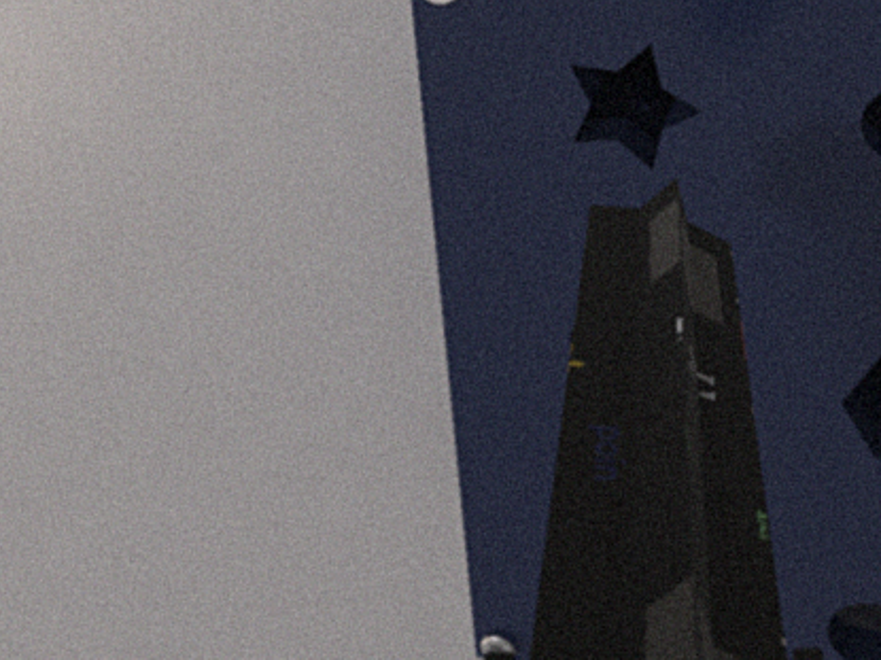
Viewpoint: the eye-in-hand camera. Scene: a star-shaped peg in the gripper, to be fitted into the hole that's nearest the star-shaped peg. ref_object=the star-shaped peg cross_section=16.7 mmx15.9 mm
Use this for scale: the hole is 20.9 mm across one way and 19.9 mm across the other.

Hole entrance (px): (629, 107)
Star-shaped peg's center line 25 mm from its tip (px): (653, 380)
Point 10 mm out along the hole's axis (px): (616, 137)
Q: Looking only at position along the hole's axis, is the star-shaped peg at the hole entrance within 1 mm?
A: No
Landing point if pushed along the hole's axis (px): (696, 105)
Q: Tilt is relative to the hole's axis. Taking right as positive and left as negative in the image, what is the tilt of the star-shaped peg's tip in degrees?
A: -8°
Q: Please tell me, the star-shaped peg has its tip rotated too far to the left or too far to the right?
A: Too far to the left.
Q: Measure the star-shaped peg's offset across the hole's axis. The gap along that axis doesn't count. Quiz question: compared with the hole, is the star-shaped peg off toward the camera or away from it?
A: Toward it
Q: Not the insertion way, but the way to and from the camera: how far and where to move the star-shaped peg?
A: 4.2 mm farther from the camera
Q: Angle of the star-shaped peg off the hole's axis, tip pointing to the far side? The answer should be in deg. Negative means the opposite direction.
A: 7
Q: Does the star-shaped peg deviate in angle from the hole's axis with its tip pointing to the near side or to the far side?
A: Far side
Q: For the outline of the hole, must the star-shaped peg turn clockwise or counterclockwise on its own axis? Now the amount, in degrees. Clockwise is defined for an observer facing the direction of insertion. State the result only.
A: 1° clockwise
